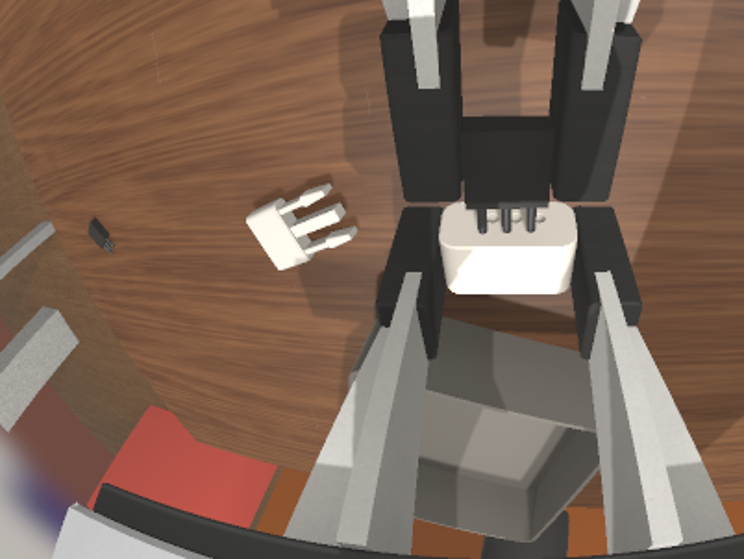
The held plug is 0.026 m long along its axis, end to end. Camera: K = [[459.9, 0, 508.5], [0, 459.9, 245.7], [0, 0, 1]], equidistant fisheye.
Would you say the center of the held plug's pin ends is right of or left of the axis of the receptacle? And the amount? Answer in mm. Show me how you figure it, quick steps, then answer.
Tip at (506, 230), receptacle at (515, 217)
Gap along the axis ≈ 0.5 mm
Pushed straight in, it lands at (506, 231)
Its miss has a component of 8.8 px left
Scale that way ≈ 4.64 px/mm
Offset = 8.8 / 4.64 = 1.9 mm
=> left, 1.9 mm

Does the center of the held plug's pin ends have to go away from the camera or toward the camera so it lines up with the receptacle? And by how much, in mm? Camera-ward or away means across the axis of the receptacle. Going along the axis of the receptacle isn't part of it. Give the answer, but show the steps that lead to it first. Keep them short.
Tip at (506, 230), receptacle at (515, 217)
Gap along the axis ≈ 0.5 mm
Pushed straight in, it lands at (506, 231)
Its miss has a component of 14.1 px toward the camera
Scale that way ≈ 3.27 px/mm
Offset = 14.1 / 3.27 = 4.3 mm
=> away, 4.3 mm

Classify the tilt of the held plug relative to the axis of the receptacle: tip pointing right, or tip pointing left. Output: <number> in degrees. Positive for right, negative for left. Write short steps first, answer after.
Tip at (506, 230)
20 mm back along its center line: (506, 150)
If it were straight, that would be at (506, 153)
The difference has a component of 0.1 px right
At about 5.47 px/mm, that's 0.1 / 5.47 = 0.0 mm
Its back end leans asin(0.0 / 20) = 0° that way
=> 0

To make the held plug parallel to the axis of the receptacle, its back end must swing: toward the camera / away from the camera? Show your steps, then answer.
If it were straight, the held plug would be seen about 45° from end-on
It's seen about 48° from end-on
Its back end leans 48 - 45 = 3° away from the camera, so its tip points toward the camera
=> toward

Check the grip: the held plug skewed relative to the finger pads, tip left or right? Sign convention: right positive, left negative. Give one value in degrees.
1

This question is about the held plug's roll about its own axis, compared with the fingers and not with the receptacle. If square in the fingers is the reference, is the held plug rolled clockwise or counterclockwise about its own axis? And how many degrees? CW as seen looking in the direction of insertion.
0°
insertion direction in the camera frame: [0.00, 0.68, 0.74]
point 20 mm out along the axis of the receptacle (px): (516, 142)
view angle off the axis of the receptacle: 46°
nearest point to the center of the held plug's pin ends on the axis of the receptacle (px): (515, 216)
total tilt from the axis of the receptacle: 3°
